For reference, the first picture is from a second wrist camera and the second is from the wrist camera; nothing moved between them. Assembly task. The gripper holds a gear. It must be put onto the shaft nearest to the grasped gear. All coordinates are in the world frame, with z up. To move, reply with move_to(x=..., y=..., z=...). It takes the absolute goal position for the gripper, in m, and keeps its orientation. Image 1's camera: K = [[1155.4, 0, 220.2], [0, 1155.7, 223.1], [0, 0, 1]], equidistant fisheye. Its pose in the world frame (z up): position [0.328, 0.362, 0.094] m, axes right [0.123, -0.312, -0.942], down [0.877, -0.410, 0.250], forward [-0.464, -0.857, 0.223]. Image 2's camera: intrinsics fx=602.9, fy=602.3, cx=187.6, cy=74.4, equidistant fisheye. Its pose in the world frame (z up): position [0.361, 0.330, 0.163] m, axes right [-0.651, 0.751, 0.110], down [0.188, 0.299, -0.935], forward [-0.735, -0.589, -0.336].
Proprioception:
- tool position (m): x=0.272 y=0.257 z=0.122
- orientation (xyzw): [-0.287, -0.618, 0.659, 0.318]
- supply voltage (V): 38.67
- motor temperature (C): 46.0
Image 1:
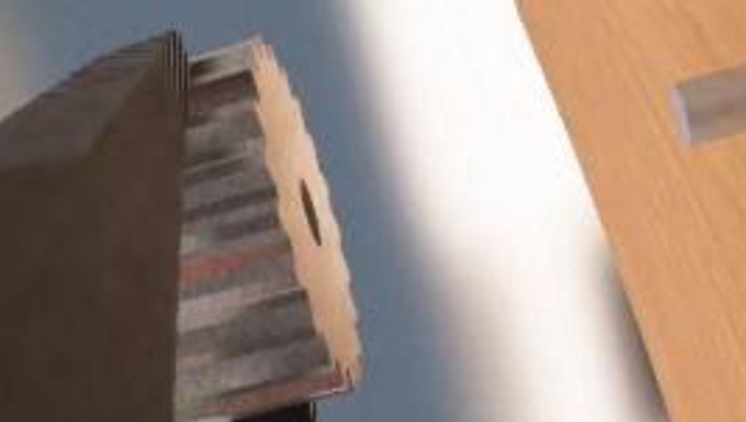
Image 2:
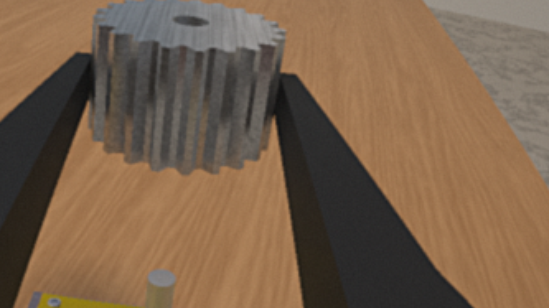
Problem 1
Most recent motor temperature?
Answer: 46.0 C
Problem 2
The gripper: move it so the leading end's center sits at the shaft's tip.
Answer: move_to(x=0.272, y=0.257, z=0.083)
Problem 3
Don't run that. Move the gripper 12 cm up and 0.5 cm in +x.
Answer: move_to(x=0.277, y=0.257, z=0.242)
